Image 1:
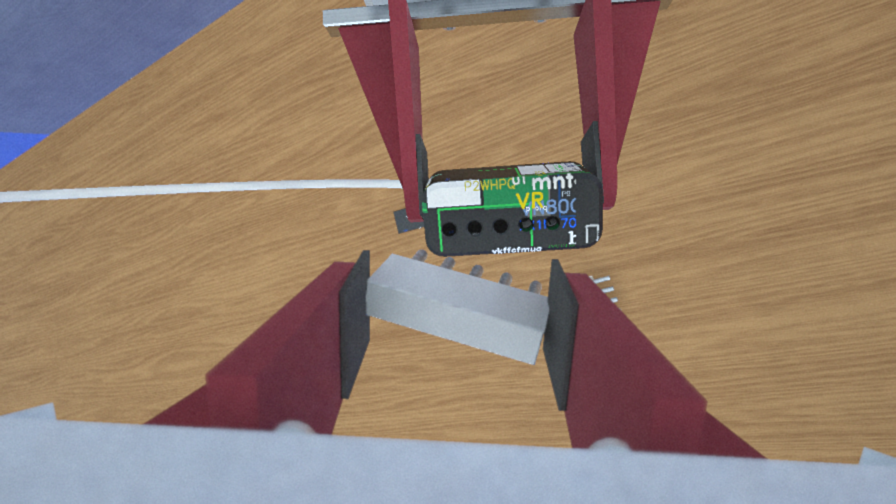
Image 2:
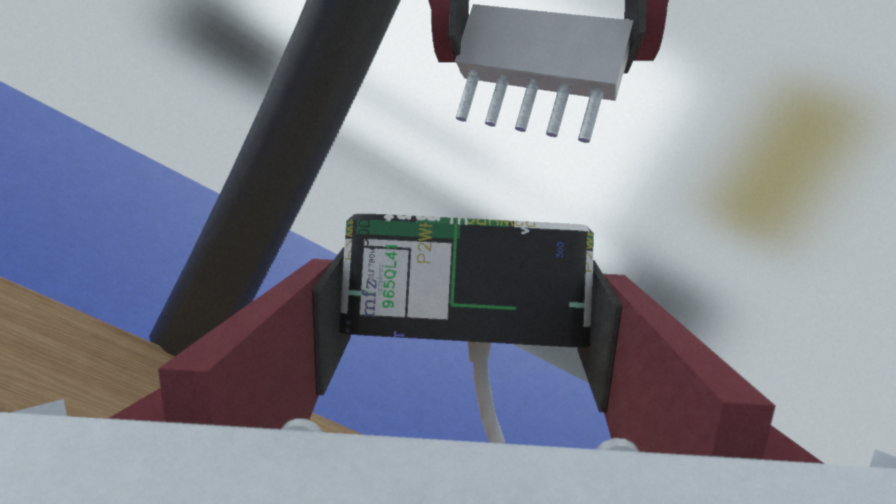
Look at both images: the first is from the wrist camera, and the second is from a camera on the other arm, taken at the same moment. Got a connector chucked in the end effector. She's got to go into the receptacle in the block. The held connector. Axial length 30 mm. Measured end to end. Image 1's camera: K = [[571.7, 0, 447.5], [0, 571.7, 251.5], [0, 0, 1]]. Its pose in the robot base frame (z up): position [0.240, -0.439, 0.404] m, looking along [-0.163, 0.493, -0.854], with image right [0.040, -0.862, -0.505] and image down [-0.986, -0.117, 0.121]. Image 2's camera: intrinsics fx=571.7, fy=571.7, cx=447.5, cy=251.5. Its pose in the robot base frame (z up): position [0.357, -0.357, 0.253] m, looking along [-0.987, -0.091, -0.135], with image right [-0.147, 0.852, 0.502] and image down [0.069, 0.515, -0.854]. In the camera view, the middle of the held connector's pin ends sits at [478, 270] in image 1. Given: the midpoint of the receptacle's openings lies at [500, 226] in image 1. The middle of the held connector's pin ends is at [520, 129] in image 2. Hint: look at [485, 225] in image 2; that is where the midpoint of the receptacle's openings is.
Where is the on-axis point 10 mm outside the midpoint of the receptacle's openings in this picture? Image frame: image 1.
[502, 235]
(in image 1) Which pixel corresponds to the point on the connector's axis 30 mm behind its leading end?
[449, 322]
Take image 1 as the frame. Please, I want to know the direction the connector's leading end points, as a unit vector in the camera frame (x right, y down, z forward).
[0.26, -0.36, 0.89]
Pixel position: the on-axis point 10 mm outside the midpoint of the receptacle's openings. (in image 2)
[487, 184]
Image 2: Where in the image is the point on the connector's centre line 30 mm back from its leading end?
[551, 21]
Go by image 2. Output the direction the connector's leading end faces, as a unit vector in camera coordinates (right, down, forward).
[-0.28, 0.95, -0.12]
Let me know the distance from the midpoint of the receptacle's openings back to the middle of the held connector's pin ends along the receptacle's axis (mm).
25.1 mm
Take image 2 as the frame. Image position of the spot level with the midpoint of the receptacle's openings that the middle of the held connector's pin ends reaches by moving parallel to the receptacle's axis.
[515, 229]
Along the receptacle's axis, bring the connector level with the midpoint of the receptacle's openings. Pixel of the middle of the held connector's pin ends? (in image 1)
[476, 244]
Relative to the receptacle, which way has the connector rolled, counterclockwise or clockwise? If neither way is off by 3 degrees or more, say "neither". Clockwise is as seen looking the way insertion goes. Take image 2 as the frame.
clockwise
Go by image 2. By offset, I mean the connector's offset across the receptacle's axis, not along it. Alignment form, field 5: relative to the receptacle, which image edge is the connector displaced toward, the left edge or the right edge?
Right edge
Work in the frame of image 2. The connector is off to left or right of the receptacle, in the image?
Right
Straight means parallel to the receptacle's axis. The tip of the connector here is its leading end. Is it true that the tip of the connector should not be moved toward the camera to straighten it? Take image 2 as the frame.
Yes
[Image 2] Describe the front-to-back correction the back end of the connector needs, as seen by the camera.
Leaning toward the camera
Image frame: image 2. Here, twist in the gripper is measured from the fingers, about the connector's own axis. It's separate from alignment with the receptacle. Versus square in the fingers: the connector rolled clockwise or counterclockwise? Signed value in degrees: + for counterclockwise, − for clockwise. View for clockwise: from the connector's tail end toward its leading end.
-8
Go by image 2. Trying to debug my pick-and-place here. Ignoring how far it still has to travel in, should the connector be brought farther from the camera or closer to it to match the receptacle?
Closer
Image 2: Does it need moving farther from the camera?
No.
